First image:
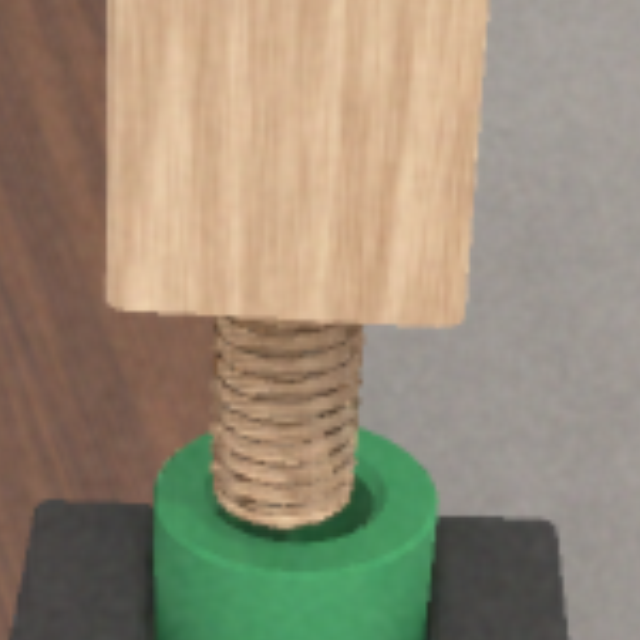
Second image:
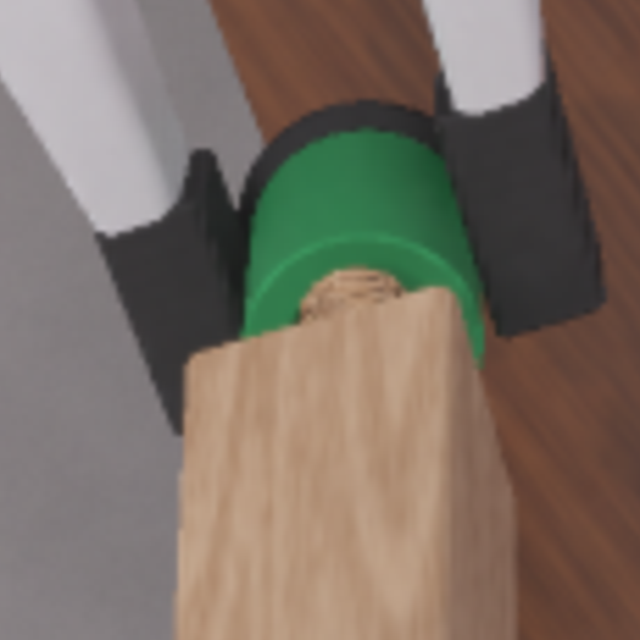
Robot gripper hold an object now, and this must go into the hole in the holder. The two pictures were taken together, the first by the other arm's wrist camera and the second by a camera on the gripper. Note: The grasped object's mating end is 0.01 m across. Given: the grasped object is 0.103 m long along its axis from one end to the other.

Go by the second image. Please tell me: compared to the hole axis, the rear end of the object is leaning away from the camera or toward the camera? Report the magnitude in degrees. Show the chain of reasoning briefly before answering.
Tip at (357, 320)
30 mm back along its center line: (352, 520)
If it were straight, that would be at (353, 519)
The difference has a component of 0.2 px away from the camera
At about 11.59 px/mm, that's 0.2 / 11.59 = 0.0 mm
Its rear end leans asin(0.0 / 30) = 0° that way
So: 0 degrees
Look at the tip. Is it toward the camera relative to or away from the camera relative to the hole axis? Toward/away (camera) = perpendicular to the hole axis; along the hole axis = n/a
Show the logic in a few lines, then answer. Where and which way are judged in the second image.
The second image: tip at (357, 320), hole at (362, 349)
The first image: tip at (282, 489), hole at (295, 489)
Let g be the gap along the axis, d the offset away from the second image's camera, and s the offset to the right in the second image
s ≈ -0.4 mm
In the second image it looks -2.3 mm out along the axis: 0.48 g + 0.88 d = -2.3
In the first image it looks 0.0 mm out along the axis: 0.83 g + 0.53 d + 0.18 s = 0.0
Solving: g = 2.7 mm, d = -4.1 mm
So: toward
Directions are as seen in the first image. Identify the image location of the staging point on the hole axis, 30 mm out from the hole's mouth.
(313, 76)
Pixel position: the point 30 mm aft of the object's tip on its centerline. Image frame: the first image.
(300, 56)
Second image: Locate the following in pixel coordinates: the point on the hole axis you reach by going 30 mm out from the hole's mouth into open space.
(359, 546)
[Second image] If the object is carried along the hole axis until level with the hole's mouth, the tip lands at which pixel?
(358, 304)
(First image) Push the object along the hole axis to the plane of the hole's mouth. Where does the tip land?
(280, 521)
